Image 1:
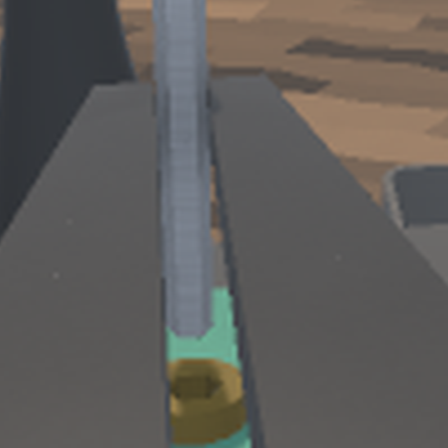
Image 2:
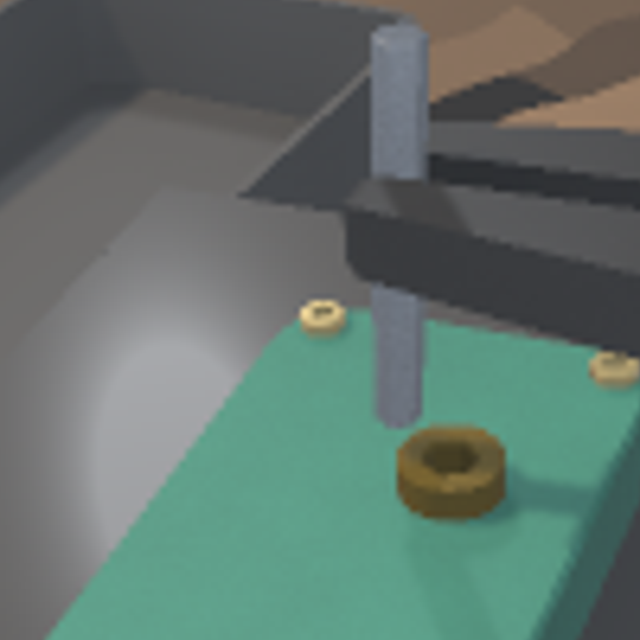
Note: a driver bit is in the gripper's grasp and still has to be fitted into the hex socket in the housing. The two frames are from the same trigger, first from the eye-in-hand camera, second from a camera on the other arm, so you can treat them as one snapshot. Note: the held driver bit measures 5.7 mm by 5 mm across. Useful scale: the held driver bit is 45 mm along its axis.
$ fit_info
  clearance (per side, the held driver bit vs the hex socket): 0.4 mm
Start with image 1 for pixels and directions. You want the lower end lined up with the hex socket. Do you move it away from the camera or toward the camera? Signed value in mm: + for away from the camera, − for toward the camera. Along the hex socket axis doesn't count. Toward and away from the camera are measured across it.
-6.4
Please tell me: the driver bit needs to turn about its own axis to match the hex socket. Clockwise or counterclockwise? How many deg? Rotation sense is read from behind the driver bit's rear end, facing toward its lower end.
Unclear from this view: somewhere between 22.0° clockwise and 10.0° counterclockwise. A closer look or another angle would help.
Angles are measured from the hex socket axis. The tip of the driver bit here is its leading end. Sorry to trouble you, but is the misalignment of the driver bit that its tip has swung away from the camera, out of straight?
Yes
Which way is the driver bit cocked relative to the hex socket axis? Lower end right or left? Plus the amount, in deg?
left, 1.5°
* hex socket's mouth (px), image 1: (192, 384)
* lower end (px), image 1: (190, 329)
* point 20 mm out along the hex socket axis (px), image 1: (181, 232)
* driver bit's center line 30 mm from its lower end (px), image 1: (182, 97)
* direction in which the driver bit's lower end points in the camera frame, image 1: [0.02, 0.95, 0.32]
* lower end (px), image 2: (398, 416)
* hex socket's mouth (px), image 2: (450, 457)
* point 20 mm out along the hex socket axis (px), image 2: (446, 307)
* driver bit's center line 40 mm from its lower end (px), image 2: (399, 85)
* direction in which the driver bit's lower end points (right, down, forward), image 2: [0.00, 0.74, 0.68]
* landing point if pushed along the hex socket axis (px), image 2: (400, 445)
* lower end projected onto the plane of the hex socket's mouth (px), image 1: (192, 357)
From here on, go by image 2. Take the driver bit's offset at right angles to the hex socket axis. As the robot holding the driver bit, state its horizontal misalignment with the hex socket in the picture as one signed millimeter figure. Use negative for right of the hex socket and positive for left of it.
+5.8 mm
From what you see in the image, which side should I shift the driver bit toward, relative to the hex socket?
The right
